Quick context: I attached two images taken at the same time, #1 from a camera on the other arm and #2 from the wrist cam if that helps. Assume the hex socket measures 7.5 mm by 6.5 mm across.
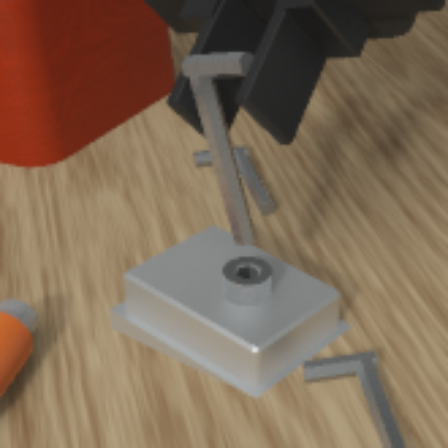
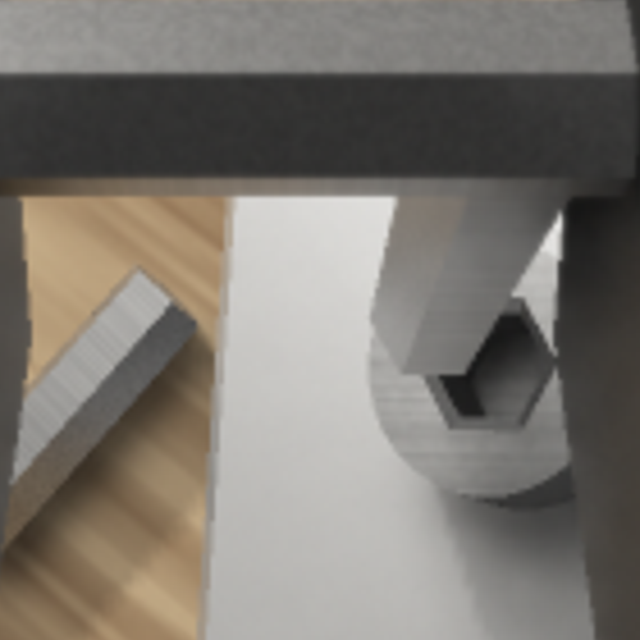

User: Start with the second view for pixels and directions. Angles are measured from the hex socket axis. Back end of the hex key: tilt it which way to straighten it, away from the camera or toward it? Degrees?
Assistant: Away from the camera, 20°
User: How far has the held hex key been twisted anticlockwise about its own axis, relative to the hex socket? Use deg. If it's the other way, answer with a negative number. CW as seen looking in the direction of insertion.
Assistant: 3
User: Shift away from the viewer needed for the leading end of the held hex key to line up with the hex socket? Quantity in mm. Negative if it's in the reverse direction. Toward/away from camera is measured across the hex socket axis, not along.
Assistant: 0
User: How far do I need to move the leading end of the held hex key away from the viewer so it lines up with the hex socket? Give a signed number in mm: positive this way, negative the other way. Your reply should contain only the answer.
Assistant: 0
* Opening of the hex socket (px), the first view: (247, 270)
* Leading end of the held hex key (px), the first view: (246, 242)
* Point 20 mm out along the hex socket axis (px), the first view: (248, 218)
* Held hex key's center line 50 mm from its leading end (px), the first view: (204, 88)
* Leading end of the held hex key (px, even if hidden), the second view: (430, 321)
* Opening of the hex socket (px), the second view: (486, 363)
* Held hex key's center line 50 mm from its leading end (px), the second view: (505, 137)
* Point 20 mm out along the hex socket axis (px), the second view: (381, 310)
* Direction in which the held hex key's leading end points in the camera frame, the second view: [0.00, 0.39, 0.92]
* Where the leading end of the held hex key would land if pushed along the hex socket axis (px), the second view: (486, 350)
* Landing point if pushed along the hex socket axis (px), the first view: (246, 271)
